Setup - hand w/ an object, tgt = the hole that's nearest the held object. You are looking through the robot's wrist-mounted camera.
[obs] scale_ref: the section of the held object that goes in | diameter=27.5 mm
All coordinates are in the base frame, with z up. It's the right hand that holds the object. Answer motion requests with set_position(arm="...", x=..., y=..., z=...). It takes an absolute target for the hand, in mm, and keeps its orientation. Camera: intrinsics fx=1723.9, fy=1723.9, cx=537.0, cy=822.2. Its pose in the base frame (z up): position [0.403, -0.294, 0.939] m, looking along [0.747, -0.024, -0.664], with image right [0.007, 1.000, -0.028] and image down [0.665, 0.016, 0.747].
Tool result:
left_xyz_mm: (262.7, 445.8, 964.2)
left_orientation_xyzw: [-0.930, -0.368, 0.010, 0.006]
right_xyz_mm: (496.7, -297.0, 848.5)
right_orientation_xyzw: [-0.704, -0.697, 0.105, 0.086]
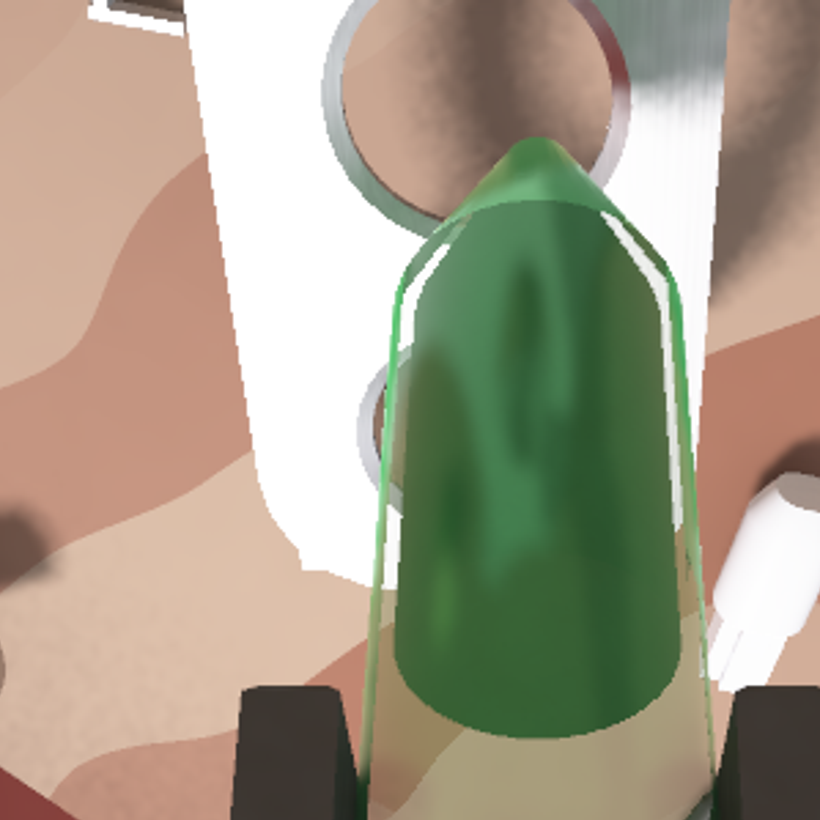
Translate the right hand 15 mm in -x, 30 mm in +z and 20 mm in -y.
set_position(arm="right", x=481.7, y=-317.0, z=878.5)
